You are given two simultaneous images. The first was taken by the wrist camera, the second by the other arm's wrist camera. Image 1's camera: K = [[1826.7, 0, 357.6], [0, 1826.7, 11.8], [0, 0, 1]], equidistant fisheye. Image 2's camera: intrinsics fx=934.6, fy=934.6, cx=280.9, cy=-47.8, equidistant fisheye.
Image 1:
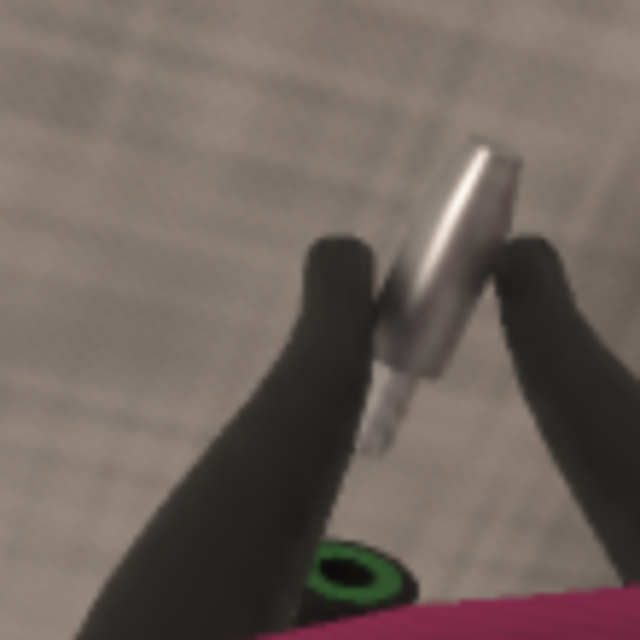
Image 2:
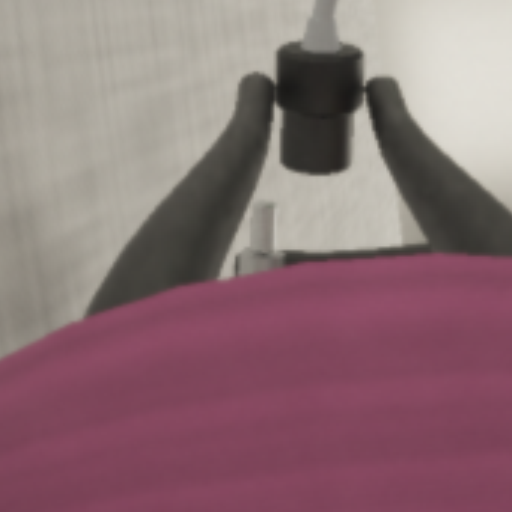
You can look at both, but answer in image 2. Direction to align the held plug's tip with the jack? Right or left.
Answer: right
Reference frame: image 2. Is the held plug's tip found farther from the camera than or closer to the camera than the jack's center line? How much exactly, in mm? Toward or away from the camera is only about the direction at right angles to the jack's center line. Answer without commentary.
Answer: farther, 0.8 mm
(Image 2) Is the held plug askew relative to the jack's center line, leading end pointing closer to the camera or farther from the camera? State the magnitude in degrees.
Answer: farther, 11 degrees
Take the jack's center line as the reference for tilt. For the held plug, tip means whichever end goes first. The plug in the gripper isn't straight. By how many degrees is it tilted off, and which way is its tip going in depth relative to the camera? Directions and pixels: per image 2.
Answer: 11°, tip away from the camera
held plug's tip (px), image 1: [360, 449]
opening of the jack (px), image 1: [346, 572]
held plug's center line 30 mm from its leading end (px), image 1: [478, 186]
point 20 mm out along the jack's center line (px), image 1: [387, 389]
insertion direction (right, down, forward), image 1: [-0.20, 0.96, 0.19]
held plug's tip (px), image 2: [264, 201]
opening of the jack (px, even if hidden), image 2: [315, 164]
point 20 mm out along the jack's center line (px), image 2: [311, 253]
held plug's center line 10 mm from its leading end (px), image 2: [262, 248]
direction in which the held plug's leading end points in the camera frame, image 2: [0.05, -0.99, 0.09]
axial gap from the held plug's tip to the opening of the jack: 9.0 mm
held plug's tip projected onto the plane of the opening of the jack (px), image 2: [266, 160]
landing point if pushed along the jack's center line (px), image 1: [343, 525]
